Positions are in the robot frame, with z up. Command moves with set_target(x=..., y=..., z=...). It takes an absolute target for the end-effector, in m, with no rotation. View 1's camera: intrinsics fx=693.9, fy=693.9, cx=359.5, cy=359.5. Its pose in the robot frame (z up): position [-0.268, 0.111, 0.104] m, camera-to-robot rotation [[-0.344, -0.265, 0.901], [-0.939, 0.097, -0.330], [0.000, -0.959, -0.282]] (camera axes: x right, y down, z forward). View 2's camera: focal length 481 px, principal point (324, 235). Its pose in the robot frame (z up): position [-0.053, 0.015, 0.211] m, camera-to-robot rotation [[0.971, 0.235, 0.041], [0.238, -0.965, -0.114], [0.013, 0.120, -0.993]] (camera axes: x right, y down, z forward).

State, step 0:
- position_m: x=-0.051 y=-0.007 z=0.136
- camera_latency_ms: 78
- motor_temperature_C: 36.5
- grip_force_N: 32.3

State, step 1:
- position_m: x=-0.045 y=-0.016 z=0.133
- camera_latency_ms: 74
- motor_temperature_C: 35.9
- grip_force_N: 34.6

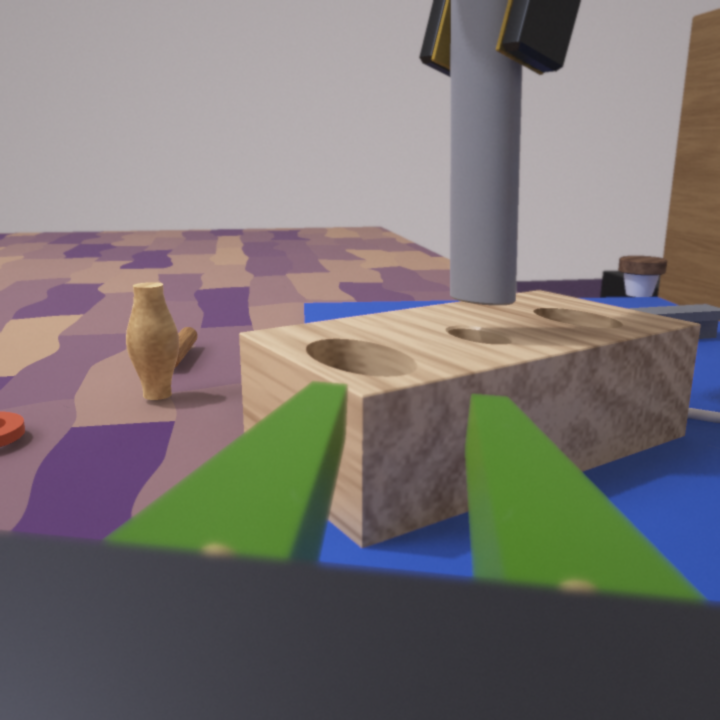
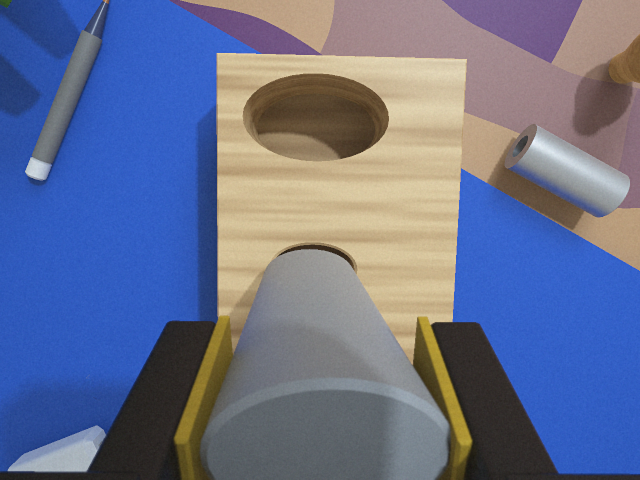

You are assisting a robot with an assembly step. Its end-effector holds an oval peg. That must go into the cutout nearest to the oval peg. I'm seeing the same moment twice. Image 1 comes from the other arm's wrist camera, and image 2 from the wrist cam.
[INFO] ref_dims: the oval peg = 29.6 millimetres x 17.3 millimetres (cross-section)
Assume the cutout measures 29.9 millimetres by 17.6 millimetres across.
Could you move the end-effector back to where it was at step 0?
set_target(x=-0.051, y=-0.007, z=0.136)
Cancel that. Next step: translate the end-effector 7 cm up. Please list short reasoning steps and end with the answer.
Now at x=-0.045 y=-0.016 z=0.133
Move by x=0.000 y=0.000 z=0.070
x: -0.045 + 0.000 = -0.045
y: -0.016 + 0.000 = -0.016
z: 0.133 + 0.070 = 0.203
Final answer: set_target(x=-0.045, y=-0.016, z=0.203)
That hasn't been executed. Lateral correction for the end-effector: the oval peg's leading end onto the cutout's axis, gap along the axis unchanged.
set_target(x=-0.044, y=-0.016, z=0.133)
